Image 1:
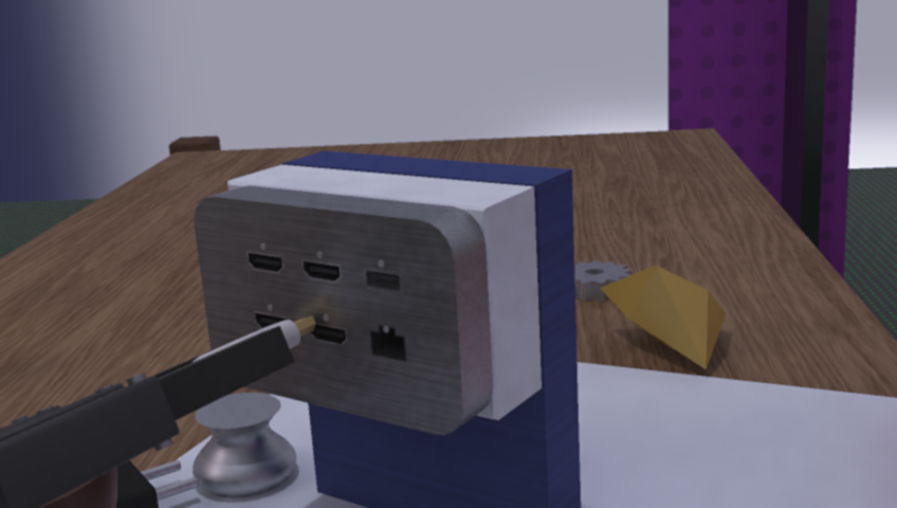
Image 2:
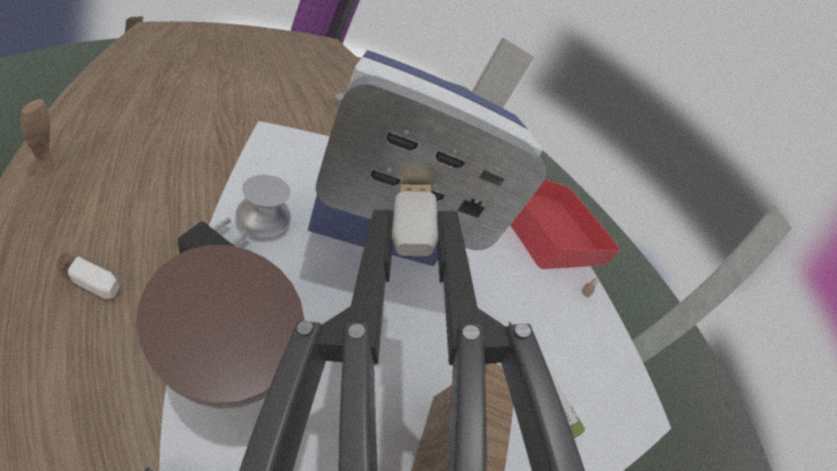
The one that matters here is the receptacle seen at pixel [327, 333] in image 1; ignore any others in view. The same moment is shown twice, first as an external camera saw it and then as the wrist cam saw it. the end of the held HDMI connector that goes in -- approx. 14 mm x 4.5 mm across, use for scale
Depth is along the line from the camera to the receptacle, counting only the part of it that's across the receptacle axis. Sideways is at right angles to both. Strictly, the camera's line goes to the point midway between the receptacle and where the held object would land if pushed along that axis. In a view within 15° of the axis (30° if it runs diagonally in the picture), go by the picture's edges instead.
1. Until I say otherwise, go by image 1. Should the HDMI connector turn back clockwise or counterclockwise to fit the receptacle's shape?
clockwise

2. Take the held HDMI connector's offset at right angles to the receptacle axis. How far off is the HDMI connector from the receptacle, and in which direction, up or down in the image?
6 mm up

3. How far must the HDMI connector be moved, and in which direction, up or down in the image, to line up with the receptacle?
6 mm down

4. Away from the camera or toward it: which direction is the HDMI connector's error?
Away from the camera.

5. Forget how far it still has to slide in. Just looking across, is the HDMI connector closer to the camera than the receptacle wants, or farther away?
farther away

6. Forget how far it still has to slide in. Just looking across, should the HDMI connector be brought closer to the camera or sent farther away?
closer
